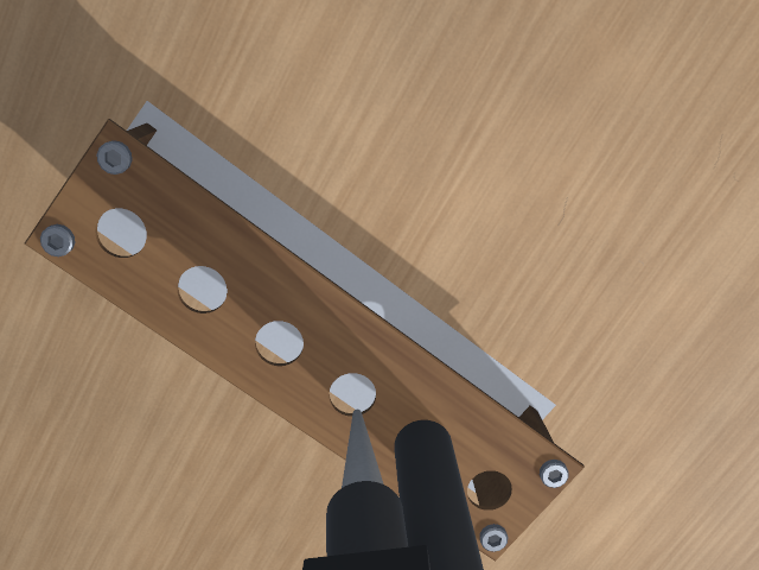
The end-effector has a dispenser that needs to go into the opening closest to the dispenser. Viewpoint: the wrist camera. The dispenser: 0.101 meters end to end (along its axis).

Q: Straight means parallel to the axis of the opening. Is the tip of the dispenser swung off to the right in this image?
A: No.
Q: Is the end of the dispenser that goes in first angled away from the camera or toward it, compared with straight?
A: toward
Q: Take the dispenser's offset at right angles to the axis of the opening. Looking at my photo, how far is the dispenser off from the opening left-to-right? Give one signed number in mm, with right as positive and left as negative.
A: +1.0 mm
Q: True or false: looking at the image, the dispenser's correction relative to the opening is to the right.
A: False
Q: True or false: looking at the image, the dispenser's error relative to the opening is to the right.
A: True
